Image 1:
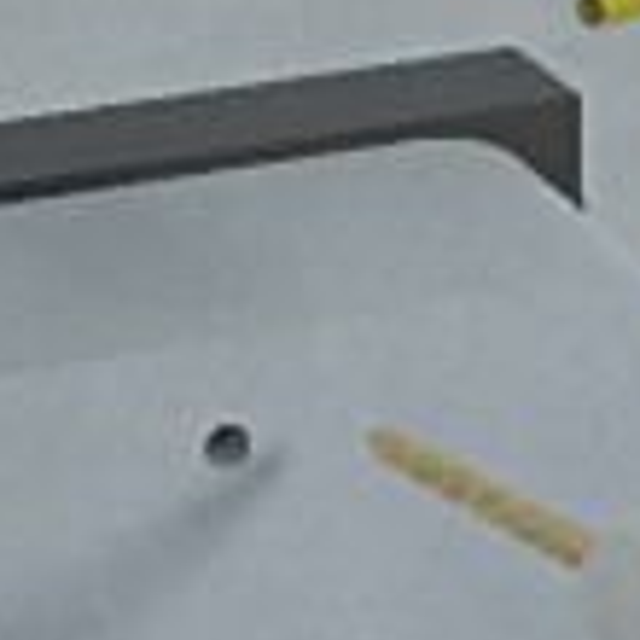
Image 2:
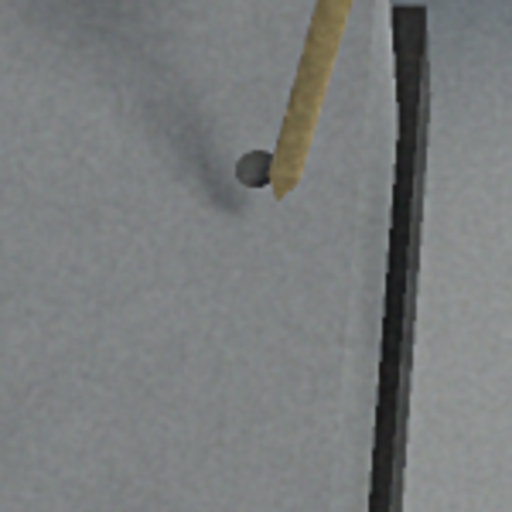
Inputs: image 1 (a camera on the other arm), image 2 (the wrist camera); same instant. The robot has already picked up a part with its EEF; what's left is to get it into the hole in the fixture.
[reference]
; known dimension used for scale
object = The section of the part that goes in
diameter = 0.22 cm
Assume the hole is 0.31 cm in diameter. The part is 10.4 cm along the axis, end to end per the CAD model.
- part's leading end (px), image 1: [369, 434]
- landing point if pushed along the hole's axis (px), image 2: [284, 256]
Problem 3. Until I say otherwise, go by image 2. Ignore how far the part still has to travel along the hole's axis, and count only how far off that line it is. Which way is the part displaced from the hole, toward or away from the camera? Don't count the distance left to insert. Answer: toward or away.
toward
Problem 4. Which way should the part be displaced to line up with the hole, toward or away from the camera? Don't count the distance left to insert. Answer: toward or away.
away
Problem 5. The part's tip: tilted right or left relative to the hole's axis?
left
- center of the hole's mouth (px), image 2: [257, 168]
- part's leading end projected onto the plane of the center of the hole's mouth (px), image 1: [331, 389]
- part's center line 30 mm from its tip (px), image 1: [556, 536]
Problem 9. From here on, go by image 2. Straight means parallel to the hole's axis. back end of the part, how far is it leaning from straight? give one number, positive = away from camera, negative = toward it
-4°
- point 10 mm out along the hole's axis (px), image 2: [246, 89]
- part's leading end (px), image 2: [277, 199]
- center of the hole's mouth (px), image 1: [227, 446]
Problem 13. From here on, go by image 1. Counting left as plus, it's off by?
-7 mm
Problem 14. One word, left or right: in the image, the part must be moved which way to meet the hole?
left
